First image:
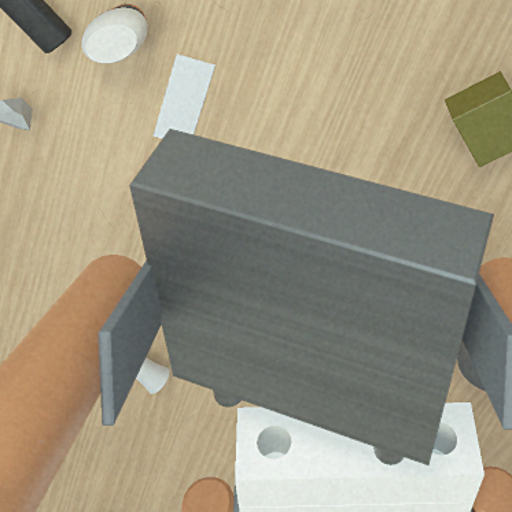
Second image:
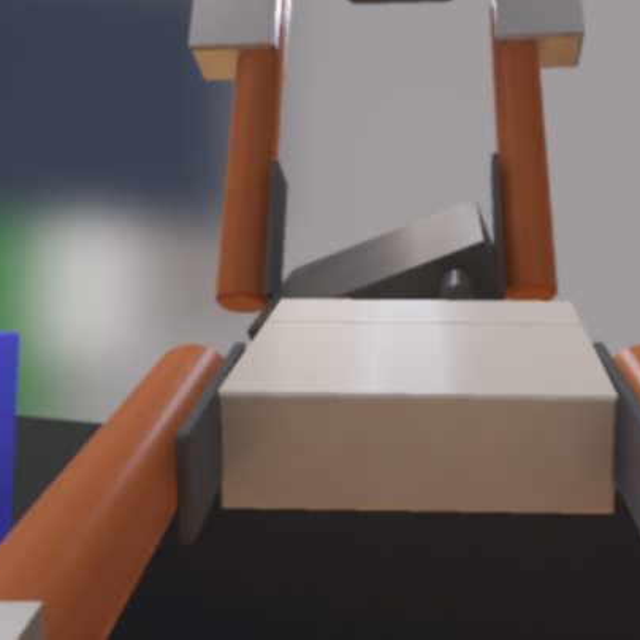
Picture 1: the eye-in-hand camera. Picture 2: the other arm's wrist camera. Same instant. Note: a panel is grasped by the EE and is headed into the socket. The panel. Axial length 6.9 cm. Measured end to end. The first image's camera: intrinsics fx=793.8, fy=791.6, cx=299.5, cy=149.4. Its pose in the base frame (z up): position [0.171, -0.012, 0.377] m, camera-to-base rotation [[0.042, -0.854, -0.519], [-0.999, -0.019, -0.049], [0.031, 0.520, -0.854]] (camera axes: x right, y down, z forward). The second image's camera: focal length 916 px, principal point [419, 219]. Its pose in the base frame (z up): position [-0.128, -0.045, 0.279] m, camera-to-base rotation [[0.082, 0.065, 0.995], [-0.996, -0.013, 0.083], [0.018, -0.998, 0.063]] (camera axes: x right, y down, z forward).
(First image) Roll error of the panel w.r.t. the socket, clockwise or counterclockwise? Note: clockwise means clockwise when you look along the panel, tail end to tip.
Clockwise

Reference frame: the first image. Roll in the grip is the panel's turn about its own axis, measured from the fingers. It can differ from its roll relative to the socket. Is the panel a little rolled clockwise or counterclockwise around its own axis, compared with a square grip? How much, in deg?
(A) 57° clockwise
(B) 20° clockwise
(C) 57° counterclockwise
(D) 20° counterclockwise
B

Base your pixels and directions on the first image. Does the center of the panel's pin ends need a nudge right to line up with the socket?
Yes

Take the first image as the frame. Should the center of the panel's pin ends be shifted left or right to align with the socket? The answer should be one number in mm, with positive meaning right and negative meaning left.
10.4

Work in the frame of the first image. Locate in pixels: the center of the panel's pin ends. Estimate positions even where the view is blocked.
[307, 421]

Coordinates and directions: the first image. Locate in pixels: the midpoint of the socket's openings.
[357, 440]

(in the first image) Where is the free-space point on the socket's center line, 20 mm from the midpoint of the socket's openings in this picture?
[361, 393]

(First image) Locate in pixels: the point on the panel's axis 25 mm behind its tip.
[307, 357]

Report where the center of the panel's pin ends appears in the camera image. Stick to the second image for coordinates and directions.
[369, 335]

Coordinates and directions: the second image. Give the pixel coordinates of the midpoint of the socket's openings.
[425, 343]

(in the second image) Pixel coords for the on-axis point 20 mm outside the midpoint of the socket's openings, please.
[427, 313]

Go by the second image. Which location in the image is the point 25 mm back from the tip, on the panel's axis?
[379, 300]

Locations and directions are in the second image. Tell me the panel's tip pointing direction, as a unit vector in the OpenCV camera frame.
[-0.03, 0.17, -0.98]

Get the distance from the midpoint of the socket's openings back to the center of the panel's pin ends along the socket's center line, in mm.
7.3

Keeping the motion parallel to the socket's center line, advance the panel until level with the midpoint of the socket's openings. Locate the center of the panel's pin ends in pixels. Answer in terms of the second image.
[366, 347]

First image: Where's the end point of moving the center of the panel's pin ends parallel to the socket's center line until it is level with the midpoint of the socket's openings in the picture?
[307, 437]

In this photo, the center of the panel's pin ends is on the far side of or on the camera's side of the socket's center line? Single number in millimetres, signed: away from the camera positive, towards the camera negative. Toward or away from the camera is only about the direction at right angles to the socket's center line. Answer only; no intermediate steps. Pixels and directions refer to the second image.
2.6

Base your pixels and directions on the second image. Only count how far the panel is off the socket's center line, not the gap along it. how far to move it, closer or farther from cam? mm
closer, 2.6 mm
